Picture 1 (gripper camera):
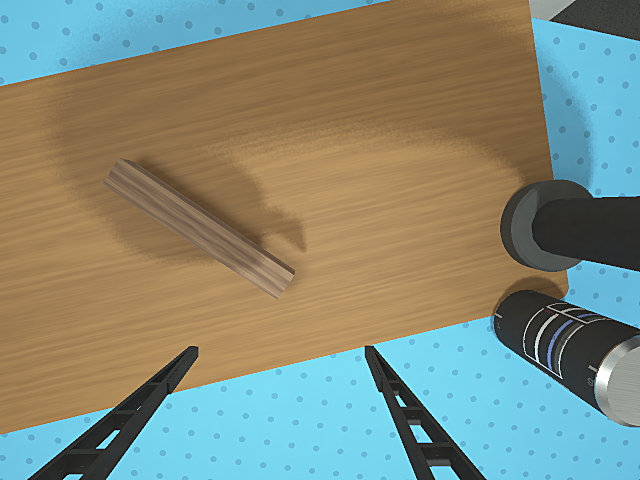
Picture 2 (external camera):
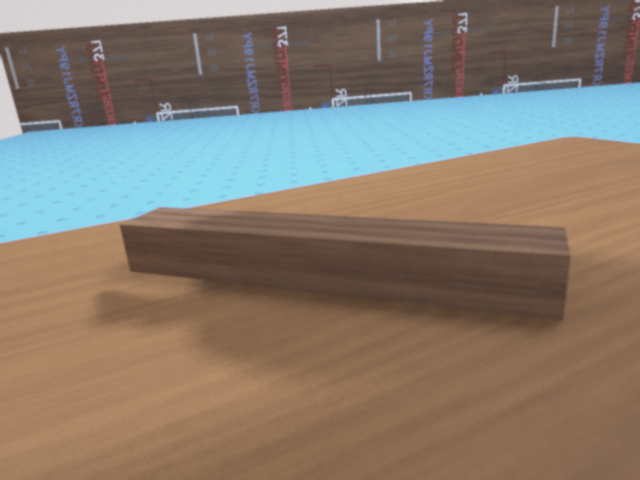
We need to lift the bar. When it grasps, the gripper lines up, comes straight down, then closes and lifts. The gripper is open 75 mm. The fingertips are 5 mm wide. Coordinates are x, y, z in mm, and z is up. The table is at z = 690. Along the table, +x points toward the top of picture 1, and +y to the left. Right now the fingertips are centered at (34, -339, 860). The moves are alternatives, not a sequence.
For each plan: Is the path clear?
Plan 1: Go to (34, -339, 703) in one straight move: No
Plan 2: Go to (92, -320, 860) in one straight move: Yes
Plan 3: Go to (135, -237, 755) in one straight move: Yes
